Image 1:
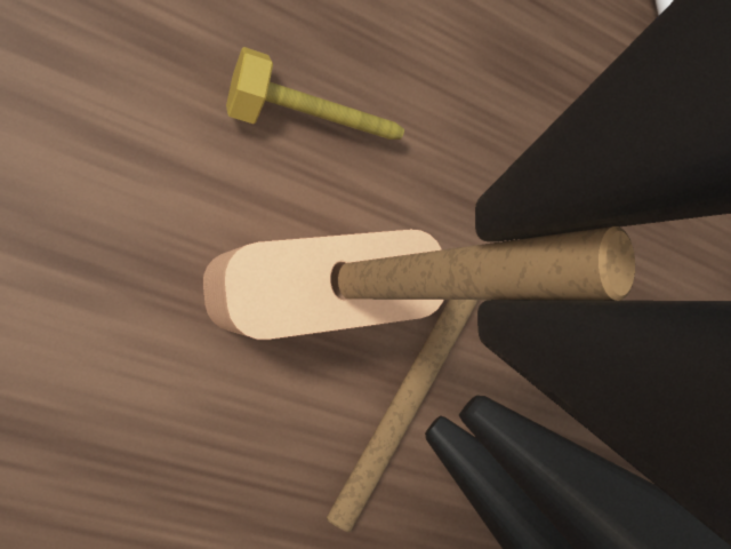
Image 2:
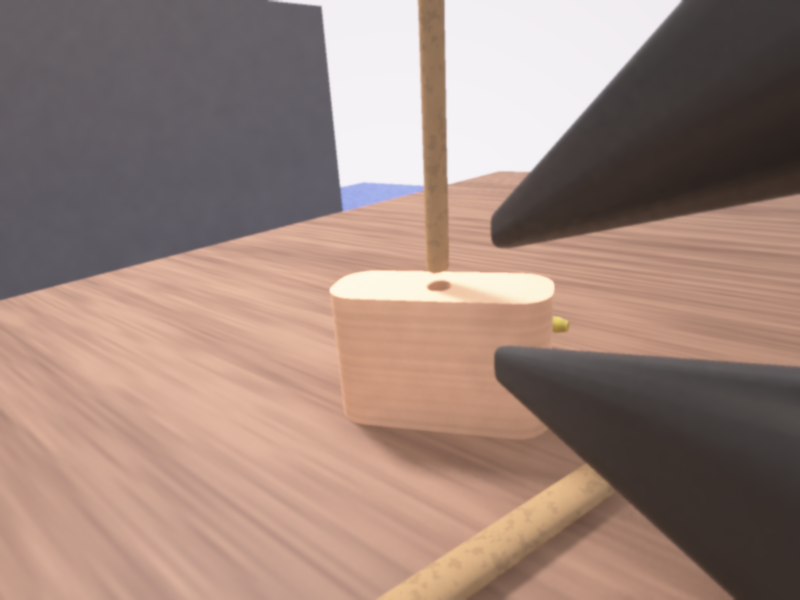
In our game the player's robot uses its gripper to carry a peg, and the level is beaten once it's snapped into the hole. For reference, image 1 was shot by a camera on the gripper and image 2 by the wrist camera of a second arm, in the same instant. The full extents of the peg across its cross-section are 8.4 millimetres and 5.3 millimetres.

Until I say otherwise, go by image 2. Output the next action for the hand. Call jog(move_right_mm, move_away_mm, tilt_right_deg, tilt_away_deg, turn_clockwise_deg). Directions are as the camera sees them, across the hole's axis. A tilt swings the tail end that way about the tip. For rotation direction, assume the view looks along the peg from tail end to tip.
jog(0.3, 0.0, -1, 0, -5)
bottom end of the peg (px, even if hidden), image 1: (348, 280)
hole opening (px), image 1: (343, 280)
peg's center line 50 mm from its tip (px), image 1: (459, 273)
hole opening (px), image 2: (439, 285)
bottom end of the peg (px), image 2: (437, 269)
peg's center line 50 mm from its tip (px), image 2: (432, 45)
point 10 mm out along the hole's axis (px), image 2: (438, 246)
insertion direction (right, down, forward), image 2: [0.07, 0.94, 0.34]
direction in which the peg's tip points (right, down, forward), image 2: [0.05, 0.94, 0.35]
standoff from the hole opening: 4.1 mm
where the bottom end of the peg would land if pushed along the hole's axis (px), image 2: (438, 285)
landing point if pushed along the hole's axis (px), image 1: (342, 281)
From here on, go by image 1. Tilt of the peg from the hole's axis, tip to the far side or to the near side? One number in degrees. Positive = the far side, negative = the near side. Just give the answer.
-1
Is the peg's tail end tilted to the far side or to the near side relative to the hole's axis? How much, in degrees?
far side, 1°
